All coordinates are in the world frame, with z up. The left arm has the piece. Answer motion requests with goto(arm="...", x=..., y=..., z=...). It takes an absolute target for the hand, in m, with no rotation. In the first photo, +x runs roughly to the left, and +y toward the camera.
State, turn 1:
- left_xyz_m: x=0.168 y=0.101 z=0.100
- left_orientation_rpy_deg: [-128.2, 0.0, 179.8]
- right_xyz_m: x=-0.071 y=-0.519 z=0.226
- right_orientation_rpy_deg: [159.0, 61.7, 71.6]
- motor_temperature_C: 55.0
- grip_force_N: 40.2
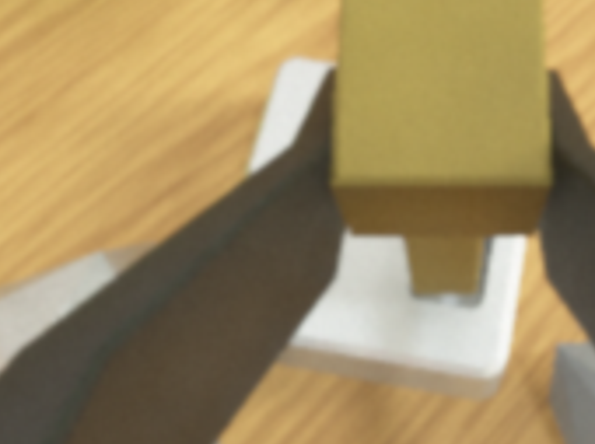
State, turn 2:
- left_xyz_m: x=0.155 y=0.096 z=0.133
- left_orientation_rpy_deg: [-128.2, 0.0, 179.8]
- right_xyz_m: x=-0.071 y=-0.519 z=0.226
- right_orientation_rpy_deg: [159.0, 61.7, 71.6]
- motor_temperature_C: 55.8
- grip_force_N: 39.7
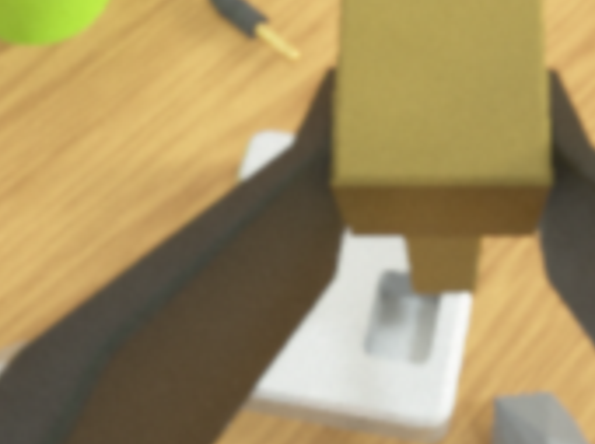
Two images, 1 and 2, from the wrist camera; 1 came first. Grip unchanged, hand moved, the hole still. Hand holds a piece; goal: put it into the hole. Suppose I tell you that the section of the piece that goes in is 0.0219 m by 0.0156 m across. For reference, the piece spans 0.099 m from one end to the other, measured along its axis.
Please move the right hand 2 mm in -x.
goto(arm="right", x=-0.073, y=-0.519, z=0.226)
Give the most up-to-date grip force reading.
39.7 N
